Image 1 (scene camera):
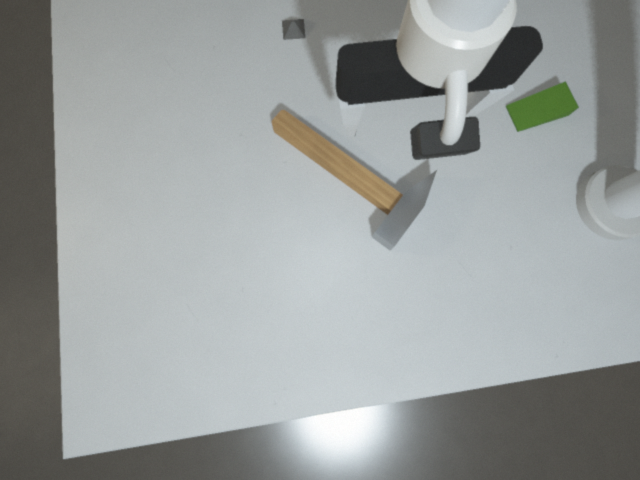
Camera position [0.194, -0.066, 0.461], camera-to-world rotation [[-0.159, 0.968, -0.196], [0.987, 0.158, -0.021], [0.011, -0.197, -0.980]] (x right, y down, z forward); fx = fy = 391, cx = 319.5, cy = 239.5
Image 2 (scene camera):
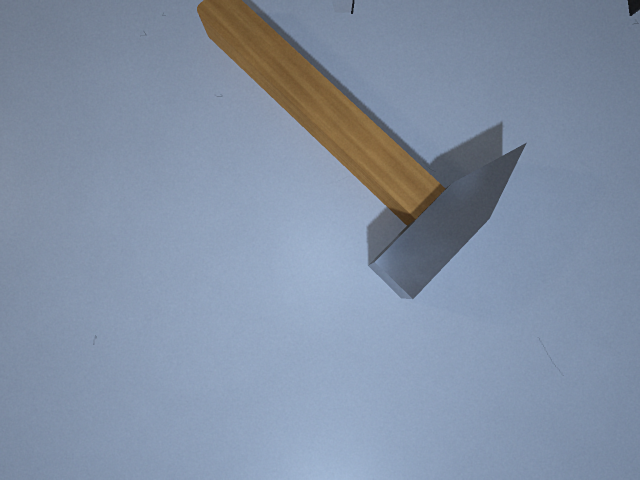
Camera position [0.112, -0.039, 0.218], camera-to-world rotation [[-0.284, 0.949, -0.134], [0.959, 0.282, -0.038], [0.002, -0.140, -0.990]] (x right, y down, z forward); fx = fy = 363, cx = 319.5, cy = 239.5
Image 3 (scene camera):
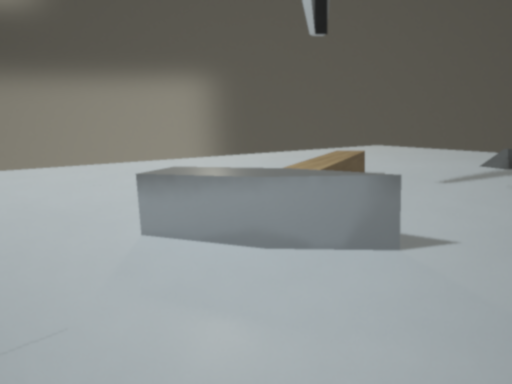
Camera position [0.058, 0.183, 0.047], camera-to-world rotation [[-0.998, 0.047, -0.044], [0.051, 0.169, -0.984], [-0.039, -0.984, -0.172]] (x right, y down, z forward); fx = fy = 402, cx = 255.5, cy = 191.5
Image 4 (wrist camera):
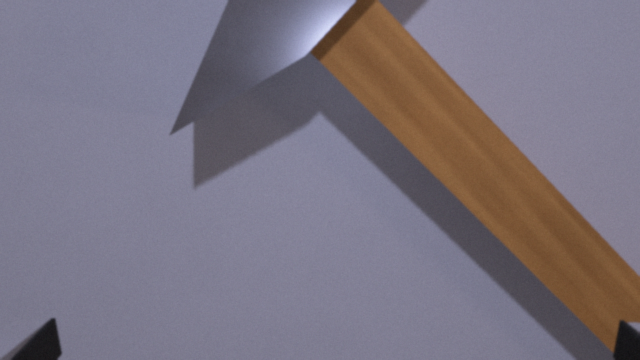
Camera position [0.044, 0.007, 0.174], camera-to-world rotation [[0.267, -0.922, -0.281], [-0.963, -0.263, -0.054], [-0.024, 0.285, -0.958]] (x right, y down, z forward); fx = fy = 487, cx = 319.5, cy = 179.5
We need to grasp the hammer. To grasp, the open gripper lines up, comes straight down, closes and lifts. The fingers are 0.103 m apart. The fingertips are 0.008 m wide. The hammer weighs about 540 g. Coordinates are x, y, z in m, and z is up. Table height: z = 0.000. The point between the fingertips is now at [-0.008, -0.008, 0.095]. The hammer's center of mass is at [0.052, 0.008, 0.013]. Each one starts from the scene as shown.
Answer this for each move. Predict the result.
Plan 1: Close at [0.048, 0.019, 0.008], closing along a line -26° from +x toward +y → A finger hits the hammer on the way in.
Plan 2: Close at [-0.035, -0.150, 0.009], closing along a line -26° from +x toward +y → It swings in the fingers, since they grip too far from its center of mass.
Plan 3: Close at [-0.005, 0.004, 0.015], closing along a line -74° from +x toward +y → A finger hits the hammer on the way in.
